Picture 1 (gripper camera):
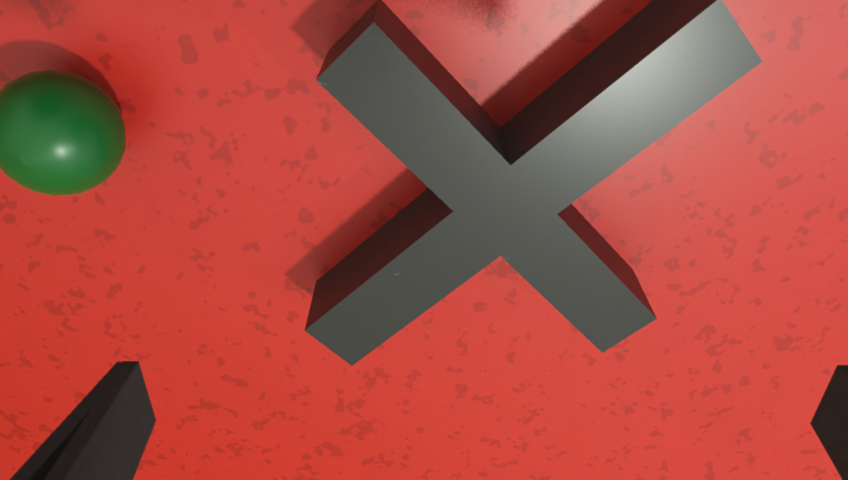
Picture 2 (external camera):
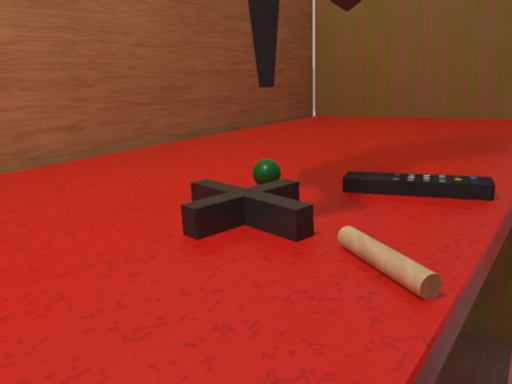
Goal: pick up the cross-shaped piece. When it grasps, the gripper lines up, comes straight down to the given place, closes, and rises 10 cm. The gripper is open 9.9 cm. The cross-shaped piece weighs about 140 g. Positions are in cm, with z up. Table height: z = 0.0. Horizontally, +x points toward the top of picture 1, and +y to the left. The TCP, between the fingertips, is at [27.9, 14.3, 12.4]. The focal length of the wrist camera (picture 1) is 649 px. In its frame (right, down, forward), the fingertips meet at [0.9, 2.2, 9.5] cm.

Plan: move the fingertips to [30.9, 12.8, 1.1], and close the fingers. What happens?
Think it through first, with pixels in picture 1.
Open fingertips: [326, 5] and [692, 8]
Their height above the table: 1.1 cm
Way in: a finger hits the cross-shaped piece at [719, 47].
Answer: A finger hits the cross-shaped piece on the way in.

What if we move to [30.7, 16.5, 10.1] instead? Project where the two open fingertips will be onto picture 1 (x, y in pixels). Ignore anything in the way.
[14, 151] and [657, 156]

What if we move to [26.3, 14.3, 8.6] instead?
[230, 316] and [702, 319]

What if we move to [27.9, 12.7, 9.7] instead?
[286, 282] and [829, 285]

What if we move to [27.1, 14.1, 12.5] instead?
[171, 430] and [820, 433]
